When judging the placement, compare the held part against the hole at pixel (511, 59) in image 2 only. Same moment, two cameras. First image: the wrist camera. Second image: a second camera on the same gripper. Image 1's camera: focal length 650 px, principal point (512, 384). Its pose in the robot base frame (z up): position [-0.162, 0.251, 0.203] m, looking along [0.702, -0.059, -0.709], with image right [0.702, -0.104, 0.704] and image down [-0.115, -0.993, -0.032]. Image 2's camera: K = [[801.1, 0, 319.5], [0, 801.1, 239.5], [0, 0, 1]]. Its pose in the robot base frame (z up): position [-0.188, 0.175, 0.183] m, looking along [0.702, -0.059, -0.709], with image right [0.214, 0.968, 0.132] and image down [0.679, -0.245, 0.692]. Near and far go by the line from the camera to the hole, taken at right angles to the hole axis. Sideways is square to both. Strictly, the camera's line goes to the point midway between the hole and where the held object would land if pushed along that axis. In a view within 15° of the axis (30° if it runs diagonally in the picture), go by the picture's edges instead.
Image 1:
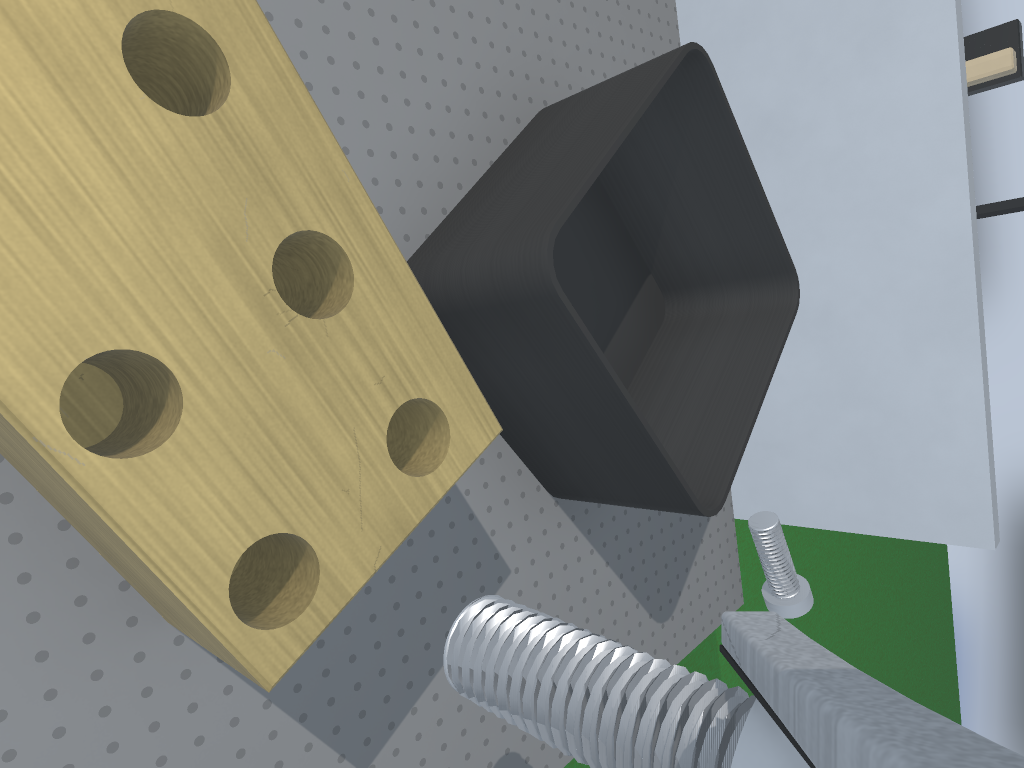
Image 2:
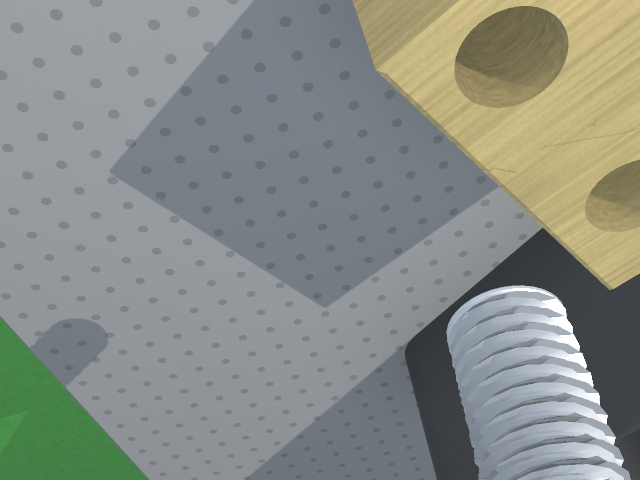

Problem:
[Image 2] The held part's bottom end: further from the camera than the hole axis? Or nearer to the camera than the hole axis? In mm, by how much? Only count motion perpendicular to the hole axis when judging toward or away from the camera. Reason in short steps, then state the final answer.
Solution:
Image 2: leading end at (504, 323), hole at (511, 59)
Image 1: leading end at (479, 643), hole at (276, 580)
Let g be the gap along the axis, d the offset away from image 2's camera, and s the offset to the right in image 2
s ≈ -19.0 mm
In image 2 it looks 36.1 mm out along the axis: 0.61 g + 0.79 d + 0.08 s = 36.1
In image 1 it looks -3.4 mm across the axis (down is positive): -0.79 d - 0.61 s = -3.4
Solving: g = 37.1 mm, d = 19.0 mm
=> Further, 19.0 mm
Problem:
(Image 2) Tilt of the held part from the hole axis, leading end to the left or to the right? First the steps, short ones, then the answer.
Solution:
Leading end at (504, 323)
20 mm back along its center line: (537, 430)
If it were straight, that would be at (545, 428)
The difference has a component of 7.8 px to the left
At about 6.99 px/mm, that's 7.8 / 6.99 = 1.1 mm
Its tail end leans asin(1.1 / 20) = 3° that way, so its leading end points to the right
=> Right
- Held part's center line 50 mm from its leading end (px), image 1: (709, 751)
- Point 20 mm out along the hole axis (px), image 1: (323, 599)
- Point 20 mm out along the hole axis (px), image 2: (549, 127)
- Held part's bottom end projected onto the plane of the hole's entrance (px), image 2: (448, 176)
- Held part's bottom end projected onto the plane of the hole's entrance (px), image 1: (375, 604)
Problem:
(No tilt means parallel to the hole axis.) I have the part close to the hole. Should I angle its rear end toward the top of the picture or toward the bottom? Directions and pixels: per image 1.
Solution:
Top
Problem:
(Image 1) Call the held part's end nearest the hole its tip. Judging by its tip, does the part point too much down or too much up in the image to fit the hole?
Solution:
up
